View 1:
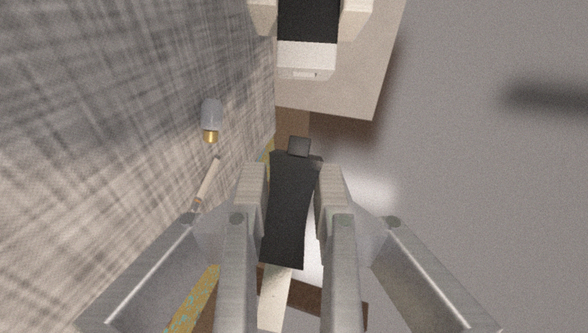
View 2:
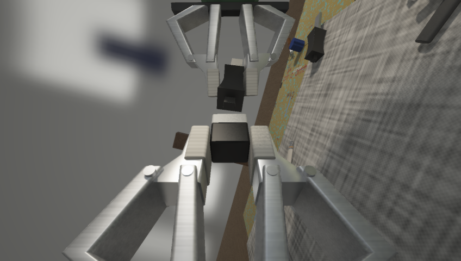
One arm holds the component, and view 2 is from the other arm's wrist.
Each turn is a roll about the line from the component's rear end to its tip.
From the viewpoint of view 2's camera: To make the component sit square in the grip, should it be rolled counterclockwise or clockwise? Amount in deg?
Counterclockwise, 5°

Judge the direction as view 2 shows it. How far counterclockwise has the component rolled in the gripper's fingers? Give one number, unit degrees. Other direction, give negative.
-5
